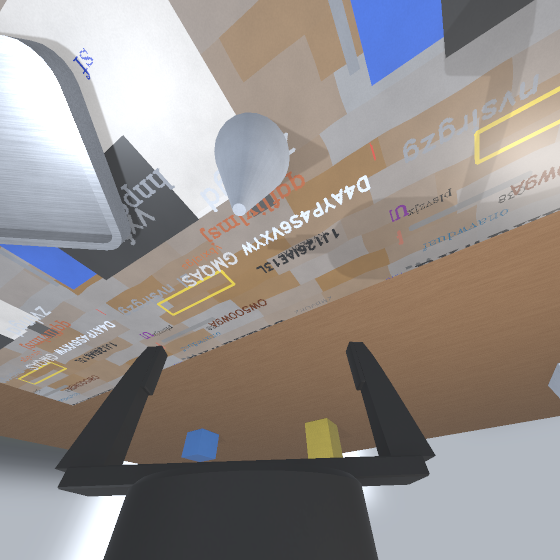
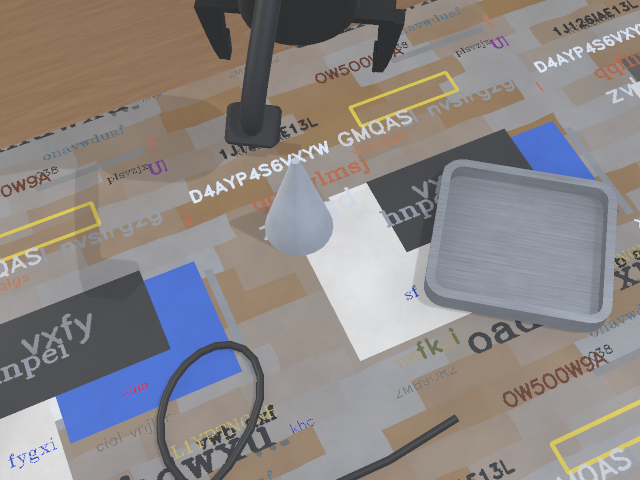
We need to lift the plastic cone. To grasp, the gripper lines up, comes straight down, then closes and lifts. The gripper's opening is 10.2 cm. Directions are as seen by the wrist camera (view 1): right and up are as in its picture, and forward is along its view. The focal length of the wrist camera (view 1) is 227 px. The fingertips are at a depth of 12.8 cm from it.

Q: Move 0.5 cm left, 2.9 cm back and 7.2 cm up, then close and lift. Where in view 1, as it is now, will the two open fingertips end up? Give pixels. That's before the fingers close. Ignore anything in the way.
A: (120, 204) and (355, 203)

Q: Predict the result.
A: It's held firmly, and lifts cleanly.

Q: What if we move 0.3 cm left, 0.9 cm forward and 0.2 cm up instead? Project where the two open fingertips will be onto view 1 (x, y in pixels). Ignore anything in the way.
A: (168, 341) and (337, 338)

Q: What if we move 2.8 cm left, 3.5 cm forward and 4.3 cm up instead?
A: (150, 274) and (294, 272)

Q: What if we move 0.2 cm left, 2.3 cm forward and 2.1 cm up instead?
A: (180, 307) and (333, 305)

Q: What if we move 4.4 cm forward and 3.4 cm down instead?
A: (195, 377) and (329, 374)

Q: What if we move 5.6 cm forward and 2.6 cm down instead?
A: (200, 361) and (326, 358)

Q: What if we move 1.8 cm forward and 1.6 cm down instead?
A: (179, 366) and (339, 362)

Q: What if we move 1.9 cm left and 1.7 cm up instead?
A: (131, 319) and (313, 316)

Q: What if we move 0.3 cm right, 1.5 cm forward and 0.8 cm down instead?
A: (182, 354) and (344, 351)
